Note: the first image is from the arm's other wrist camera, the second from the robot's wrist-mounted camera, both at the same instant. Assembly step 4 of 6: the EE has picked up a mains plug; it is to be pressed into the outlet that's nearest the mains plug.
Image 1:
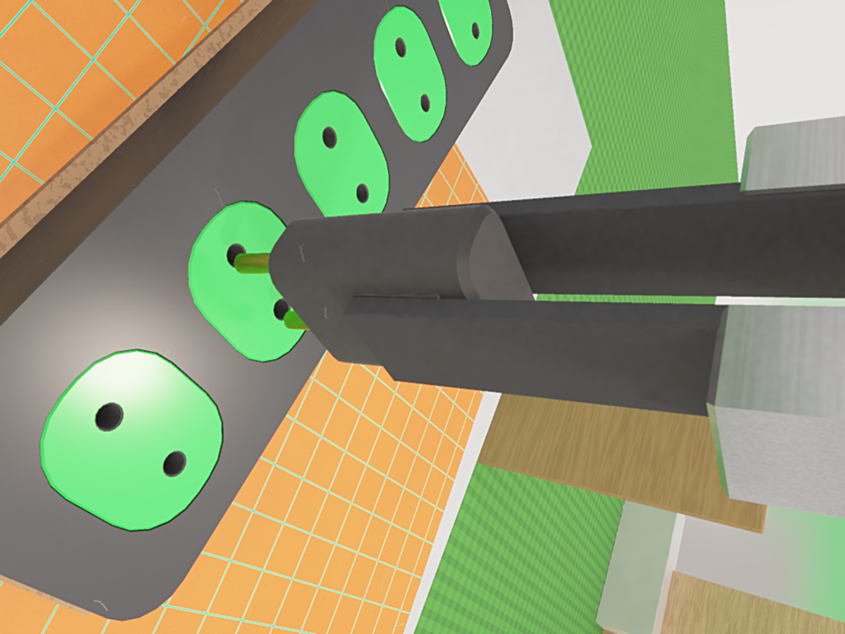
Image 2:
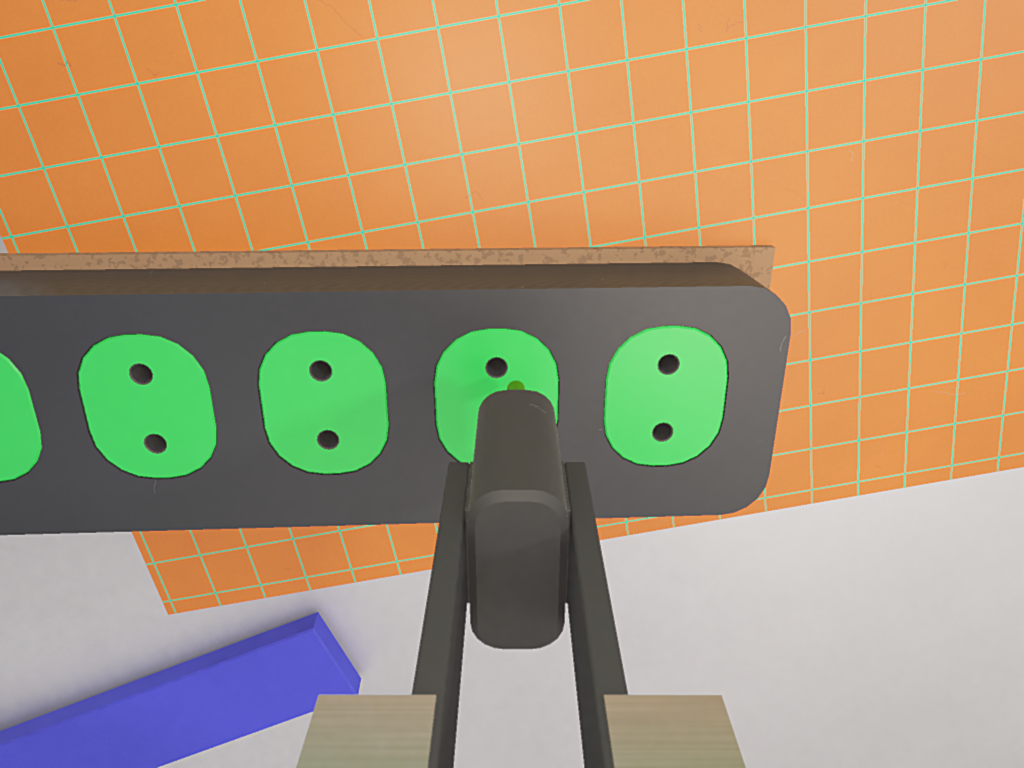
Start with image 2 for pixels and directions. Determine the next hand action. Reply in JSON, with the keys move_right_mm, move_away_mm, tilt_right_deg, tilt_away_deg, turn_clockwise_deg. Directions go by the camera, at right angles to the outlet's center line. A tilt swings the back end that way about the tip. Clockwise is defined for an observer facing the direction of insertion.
{"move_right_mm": -4.2, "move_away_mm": -2.7, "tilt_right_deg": 3, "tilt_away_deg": -1, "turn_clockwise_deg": 0}

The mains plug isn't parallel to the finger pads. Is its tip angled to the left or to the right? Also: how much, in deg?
0 degrees
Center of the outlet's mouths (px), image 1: [260, 283]
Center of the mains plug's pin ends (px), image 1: [266, 293]
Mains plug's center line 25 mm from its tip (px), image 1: [351, 294]
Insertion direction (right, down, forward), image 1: [-0.82, -0.08, 0.56]
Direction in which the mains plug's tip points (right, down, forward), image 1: [-0.84, -0.03, 0.55]
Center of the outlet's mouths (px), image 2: [496, 402]
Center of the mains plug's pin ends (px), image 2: [515, 423]
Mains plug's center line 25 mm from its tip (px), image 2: [516, 474]
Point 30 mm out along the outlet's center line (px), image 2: [501, 458]
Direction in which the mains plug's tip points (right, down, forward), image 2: [0.00, -0.40, 0.92]
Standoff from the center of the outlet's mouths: 7 mm
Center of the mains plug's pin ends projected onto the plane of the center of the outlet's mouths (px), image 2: [514, 410]
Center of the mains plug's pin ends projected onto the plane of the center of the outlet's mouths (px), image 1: [244, 291]
